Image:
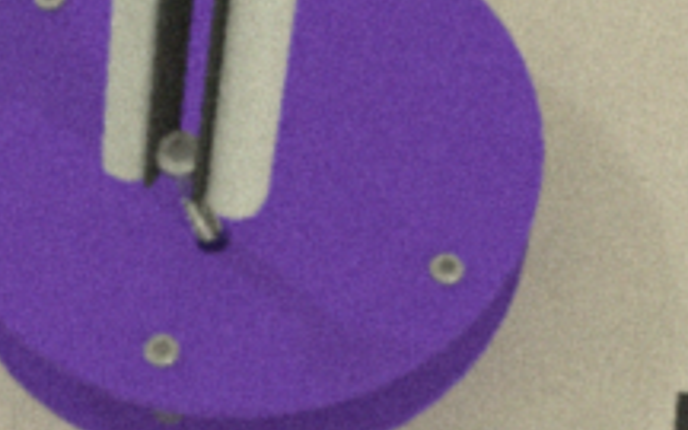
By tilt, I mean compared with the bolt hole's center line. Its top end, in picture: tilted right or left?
left
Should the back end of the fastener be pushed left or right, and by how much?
Right, 6°
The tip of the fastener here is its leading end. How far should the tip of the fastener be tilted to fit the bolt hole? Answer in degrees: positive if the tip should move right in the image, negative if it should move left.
-6°
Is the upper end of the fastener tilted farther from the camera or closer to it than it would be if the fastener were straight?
closer
